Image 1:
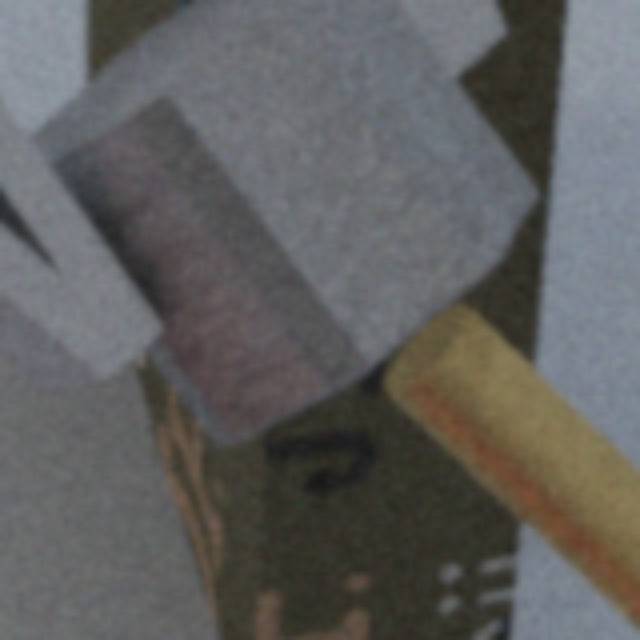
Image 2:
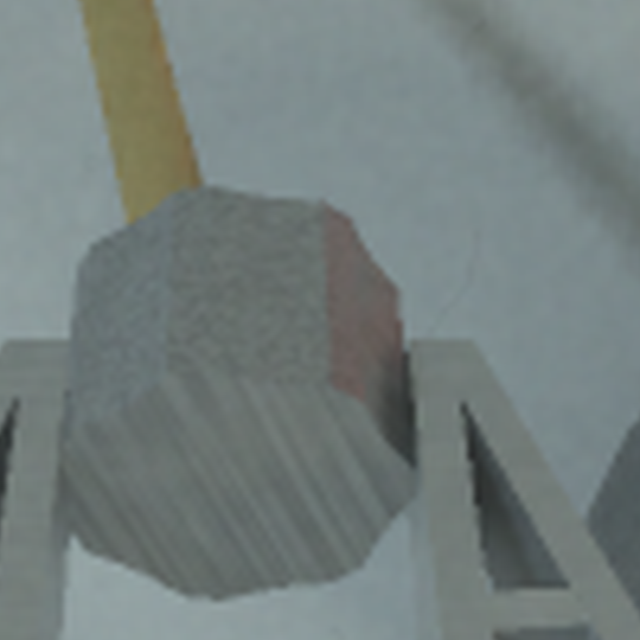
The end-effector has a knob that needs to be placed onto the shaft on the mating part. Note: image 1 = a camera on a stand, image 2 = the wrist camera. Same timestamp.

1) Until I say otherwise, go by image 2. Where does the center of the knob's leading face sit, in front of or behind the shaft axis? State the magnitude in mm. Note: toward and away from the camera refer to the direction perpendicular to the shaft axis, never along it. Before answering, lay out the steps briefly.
Image 2: leading end at (235, 303), shaft at (190, 305)
Image 1: leading end at (371, 316), shaft at (426, 348)
Let g be the gap along the axis, d the offset away from image 2's camera, and s the offset to the right in image 2
s ≈ 2.8 mm
In image 2 it looks 0.5 mm out along the axis: 0.68 g + 0.73 d - 0.01 s = 0.5
In image 1 it looks 3.0 mm out along the axis: 0.96 g + 0.24 d - 0.14 s = 3.0
Solving: g = 4.4 mm, d = -3.3 mm
=> 3.3 mm in front

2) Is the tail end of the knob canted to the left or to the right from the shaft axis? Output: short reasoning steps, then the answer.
Leading end at (235, 303)
10 mm back along its center line: (235, 415)
If it were straight, that would be at (266, 412)
The difference has a component of 30.9 px to the left
At about 17.18 px/mm, that's 30.9 / 17.18 = 1.8 mm
Its tail end leans asin(1.8 / 10) = 10° that way, so its leading end points to the right
=> Left
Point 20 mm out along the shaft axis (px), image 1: (139, 75)
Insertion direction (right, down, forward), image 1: [0.71, 0.68, 0.15]
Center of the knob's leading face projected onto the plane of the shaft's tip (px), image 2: (223, 259)
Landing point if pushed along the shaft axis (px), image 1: (434, 375)

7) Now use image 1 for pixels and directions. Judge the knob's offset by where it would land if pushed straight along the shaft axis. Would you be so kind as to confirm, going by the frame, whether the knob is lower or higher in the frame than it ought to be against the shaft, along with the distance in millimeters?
Lower, 0.7 mm

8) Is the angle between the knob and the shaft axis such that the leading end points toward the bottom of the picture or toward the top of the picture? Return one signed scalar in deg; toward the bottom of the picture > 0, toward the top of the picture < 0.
10

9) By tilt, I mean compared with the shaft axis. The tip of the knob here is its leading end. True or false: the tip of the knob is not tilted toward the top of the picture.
True
